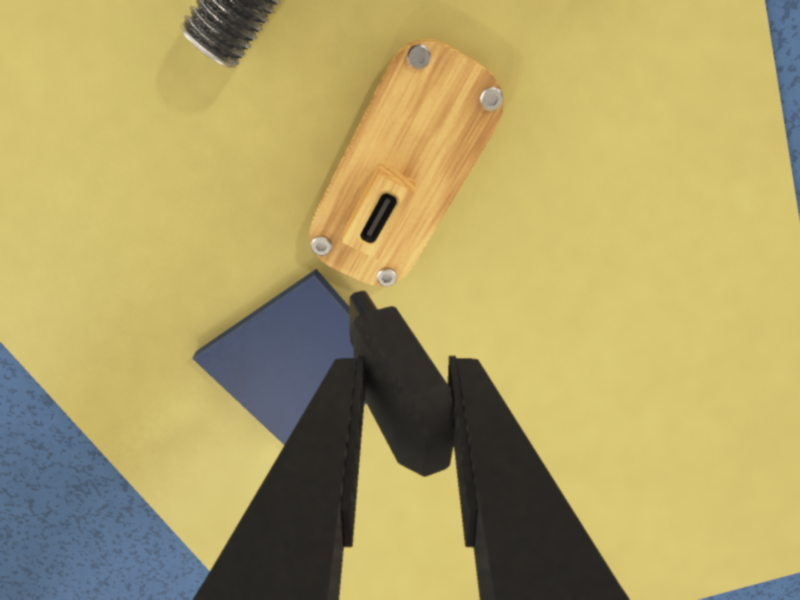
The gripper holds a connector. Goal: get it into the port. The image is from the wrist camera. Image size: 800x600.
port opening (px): [378, 218]
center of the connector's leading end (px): [358, 317]
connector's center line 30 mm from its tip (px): [420, 423]
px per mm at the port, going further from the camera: 3.5
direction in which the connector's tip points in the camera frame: [-0.42, -0.60, 0.68]
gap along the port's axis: 44 mm
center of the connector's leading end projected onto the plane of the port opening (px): [367, 236]
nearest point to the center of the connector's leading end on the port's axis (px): [371, 295]
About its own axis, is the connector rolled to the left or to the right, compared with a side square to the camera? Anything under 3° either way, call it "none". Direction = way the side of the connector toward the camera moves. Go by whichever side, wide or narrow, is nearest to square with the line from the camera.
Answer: right
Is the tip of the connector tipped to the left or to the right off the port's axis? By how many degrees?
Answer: left, 26°
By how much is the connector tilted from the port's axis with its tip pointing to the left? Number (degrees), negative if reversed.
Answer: 26
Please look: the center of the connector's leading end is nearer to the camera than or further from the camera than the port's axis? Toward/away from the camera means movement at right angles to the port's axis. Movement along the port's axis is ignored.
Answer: further
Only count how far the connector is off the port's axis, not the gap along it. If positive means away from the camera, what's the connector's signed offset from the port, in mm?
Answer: +5 mm
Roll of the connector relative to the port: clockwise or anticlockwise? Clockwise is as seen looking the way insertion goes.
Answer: anticlockwise
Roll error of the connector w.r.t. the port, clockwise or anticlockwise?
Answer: anticlockwise
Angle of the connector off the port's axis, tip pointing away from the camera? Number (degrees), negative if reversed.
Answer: -10
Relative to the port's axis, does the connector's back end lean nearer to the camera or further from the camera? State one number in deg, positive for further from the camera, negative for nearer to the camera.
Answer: 10
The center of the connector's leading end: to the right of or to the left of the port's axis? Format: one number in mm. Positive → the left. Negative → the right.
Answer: 2
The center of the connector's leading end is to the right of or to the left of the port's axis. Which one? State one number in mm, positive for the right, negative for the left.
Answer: -2
